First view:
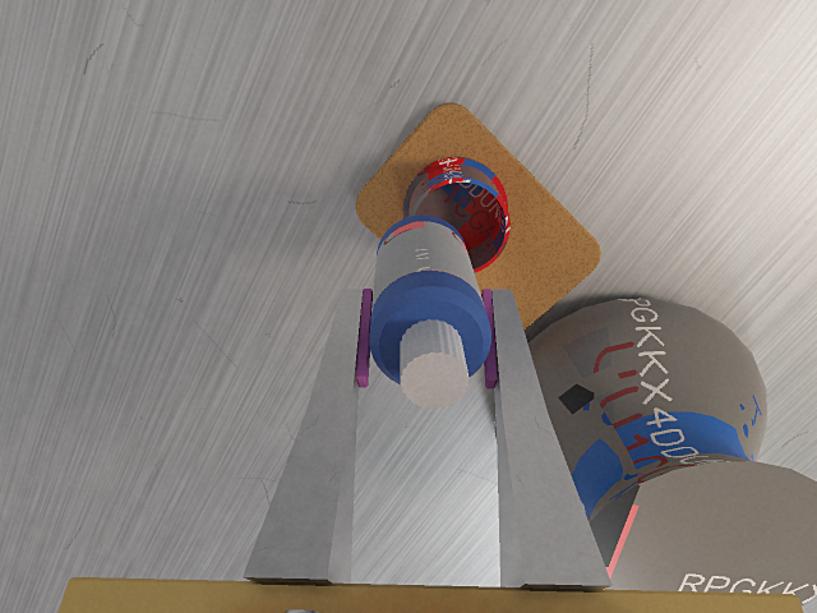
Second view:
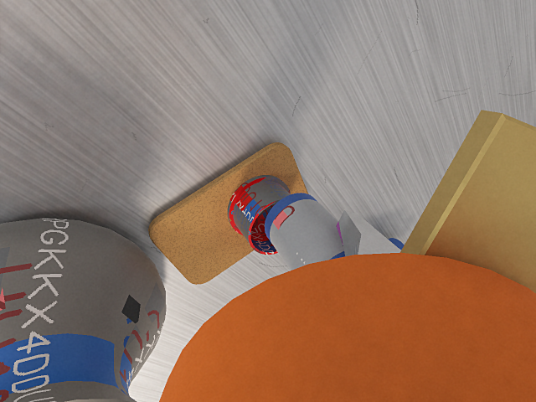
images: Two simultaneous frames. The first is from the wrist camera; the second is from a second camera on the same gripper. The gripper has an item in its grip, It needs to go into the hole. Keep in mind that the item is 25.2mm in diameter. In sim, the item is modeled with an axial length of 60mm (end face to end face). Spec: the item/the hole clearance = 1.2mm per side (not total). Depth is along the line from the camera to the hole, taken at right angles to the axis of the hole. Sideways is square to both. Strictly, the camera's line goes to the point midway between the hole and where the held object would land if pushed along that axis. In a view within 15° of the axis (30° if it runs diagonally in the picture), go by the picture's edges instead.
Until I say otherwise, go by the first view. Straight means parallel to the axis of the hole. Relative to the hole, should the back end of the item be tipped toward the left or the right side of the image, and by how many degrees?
Toward the left side, 1.9 degrees
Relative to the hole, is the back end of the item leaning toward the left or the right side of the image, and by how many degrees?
Toward the right side, 1.9 degrees
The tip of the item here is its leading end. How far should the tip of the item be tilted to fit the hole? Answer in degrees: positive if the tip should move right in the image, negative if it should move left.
+1.9°
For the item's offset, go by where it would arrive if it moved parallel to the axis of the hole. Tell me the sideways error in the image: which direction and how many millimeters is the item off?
Left, 11.6 mm
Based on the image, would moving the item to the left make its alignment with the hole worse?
Yes
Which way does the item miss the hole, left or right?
left
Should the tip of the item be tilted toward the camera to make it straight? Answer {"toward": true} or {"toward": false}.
{"toward": false}
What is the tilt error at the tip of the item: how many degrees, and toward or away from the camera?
1.8° toward the camera
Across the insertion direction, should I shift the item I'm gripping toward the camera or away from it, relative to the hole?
I should shift it toward the camera.
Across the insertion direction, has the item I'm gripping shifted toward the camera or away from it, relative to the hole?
It has shifted away from the camera.
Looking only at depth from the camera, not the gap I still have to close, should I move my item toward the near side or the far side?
Toward the near side.
